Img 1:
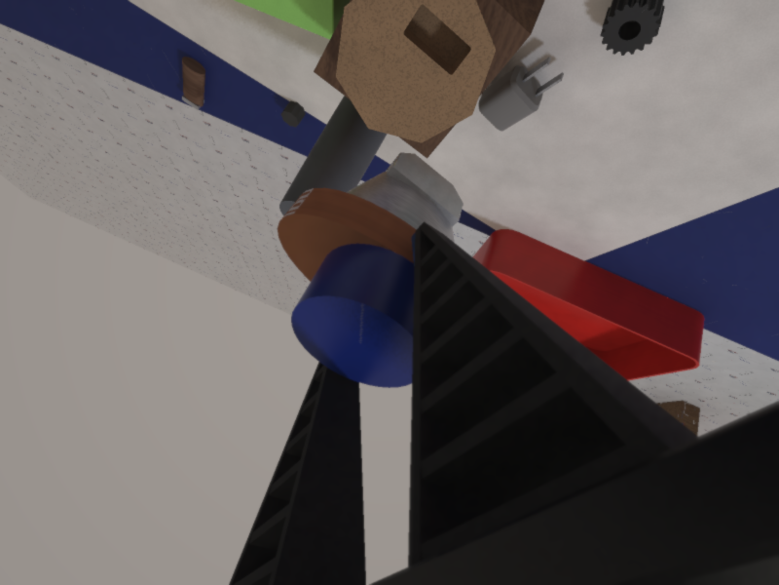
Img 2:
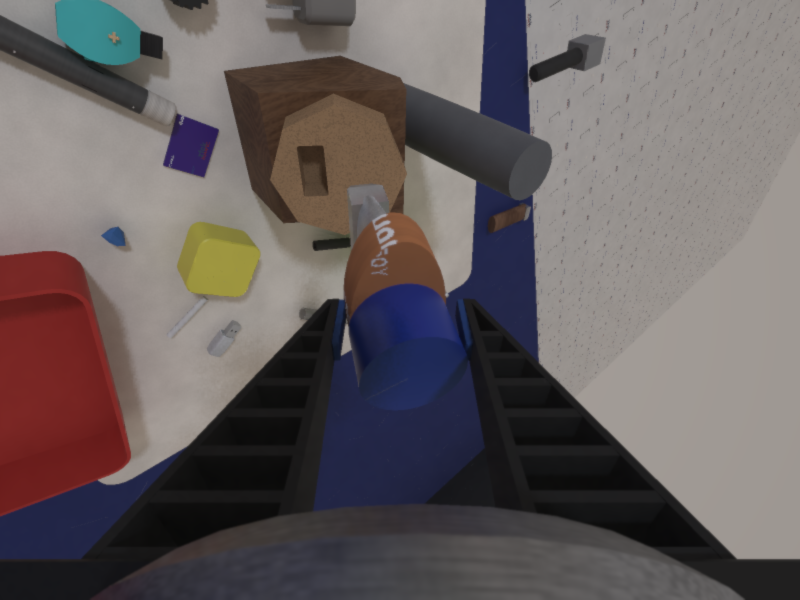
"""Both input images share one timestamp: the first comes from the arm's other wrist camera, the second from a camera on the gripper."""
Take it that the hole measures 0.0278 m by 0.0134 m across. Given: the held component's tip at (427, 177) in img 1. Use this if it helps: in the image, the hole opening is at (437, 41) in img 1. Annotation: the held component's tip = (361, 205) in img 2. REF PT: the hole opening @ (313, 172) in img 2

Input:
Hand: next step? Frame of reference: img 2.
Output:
Tilt the held component's tail end 7 deg left and 5 deg towards the camera, pivoting on its tip. Move the held component 20.9 mm left and 19.6 mm away from the camera. Then slide it straight in.

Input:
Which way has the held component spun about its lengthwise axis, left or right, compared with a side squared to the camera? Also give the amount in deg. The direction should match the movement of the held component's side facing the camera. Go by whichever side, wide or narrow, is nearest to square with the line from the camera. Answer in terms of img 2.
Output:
12 deg right
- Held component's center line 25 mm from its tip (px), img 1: (410, 217)
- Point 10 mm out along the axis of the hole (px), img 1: (436, 46)
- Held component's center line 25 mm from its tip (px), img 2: (374, 247)
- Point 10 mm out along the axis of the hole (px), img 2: (312, 180)
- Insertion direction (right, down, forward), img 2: [-0.11, -0.65, 0.75]
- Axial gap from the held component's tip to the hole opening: 71.1 mm
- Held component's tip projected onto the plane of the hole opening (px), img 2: (354, 136)
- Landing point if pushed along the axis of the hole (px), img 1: (435, 110)

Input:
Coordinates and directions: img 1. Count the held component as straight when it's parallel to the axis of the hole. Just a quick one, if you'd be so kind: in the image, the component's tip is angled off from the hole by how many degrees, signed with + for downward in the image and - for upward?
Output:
-2°

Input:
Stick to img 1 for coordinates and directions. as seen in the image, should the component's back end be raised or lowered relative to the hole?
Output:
it should be raised.

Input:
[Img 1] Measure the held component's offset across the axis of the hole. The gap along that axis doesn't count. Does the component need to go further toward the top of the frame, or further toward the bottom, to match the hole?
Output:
Further toward the top

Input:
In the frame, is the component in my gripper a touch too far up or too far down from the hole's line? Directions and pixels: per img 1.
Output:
down
